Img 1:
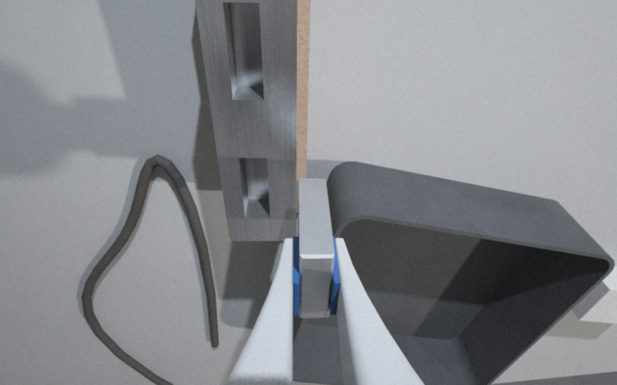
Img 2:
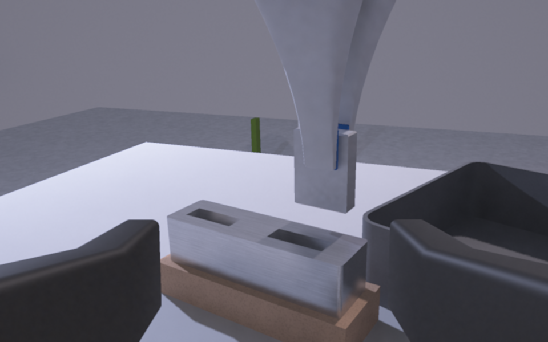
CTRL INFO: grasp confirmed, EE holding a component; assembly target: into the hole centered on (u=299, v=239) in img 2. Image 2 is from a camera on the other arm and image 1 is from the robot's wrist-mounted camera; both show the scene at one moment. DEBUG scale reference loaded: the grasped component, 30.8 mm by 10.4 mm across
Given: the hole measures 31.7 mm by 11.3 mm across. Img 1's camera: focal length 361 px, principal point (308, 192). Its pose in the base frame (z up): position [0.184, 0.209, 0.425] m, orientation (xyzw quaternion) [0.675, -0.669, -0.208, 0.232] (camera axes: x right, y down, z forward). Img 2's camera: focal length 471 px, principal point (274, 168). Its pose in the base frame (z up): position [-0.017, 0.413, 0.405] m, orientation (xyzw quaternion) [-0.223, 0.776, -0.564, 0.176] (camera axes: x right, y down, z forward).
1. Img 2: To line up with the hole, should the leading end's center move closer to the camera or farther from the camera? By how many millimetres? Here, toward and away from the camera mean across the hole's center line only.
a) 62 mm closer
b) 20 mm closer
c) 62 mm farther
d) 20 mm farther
b
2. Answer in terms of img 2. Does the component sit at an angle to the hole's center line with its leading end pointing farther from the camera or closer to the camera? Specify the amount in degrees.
0°
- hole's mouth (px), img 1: (255, 189)
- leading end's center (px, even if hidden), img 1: (311, 208)
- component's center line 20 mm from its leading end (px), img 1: (312, 242)
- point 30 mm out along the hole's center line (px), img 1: (248, 238)
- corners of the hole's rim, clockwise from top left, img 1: (238, 157), (267, 158), (270, 218), (245, 218)
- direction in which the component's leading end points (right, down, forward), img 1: [-0.03, -0.59, 0.81]
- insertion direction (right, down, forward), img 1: [-0.03, -0.59, 0.81]
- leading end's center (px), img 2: (324, 205)
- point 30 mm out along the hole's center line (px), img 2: (298, 183)
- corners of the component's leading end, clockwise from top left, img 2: (296, 203), (304, 198), (352, 208), (345, 213)
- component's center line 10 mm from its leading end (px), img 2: (324, 188)
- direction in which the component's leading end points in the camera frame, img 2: [0.02, 0.95, 0.30]
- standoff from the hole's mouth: 10 mm
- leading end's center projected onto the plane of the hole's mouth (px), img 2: (324, 223)
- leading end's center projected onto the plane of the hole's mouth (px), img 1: (310, 193)
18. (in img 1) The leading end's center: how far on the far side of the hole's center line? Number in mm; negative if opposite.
1
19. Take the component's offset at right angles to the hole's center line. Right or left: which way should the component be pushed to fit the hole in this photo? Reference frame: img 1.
It should be pushed to the left.
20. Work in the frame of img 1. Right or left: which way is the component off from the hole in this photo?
It's off to the right.
